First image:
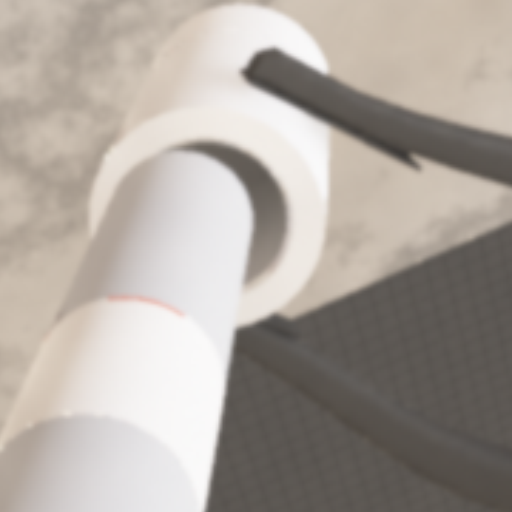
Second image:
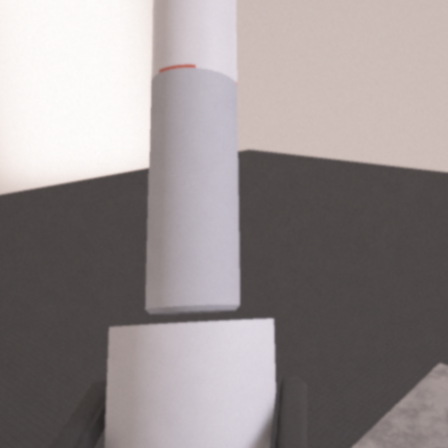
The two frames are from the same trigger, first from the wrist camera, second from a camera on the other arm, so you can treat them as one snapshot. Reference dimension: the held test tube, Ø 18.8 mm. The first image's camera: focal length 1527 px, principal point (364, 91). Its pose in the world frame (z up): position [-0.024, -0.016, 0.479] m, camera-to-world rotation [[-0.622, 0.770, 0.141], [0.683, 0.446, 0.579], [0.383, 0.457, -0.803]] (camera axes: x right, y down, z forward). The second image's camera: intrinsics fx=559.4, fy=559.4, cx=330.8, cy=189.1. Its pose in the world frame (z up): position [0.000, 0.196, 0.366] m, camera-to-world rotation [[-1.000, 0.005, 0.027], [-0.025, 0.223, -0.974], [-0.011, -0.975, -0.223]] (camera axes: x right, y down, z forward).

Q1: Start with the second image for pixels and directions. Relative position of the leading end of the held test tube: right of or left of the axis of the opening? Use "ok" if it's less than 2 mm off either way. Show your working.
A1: Tip at (193, 312), opening at (194, 323)
Gap along the axis ≈ 2.2 mm
Pushed straight in, it lands at (193, 323)
Its miss has a component of 0.5 px left
Scale that way ≈ 5.13 px/mm
Offset = 0.5 / 5.13 = 0.1 mm
=> ok

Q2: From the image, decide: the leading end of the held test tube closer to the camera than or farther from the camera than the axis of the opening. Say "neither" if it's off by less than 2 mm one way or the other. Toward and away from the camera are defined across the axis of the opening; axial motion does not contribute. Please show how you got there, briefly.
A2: The second image: tip at (193, 312), opening at (194, 323)
The first image: tip at (180, 217), opening at (207, 220)
Let g be the gap along the axis, d the offset away from the second image's camera, and s the offset to the right in the second image
s ≈ -0.1 mm
In the second image it looks 2.2 mm out along the axis: 1.0 g - 0.01 d = 2.2
In the first image it looks -3.5 mm across the axis (right is positive): -0.99 d + 0.15 s = -3.5
Solving: g = 2.2 mm, d = 3.5 mm
=> Farther
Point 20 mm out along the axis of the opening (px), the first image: (192, 276)
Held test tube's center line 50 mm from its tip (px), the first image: (128, 385)
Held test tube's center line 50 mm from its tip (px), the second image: (194, 85)
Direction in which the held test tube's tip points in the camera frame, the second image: [0.05, 0.97, -0.23]
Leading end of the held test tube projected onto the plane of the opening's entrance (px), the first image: (182, 211)
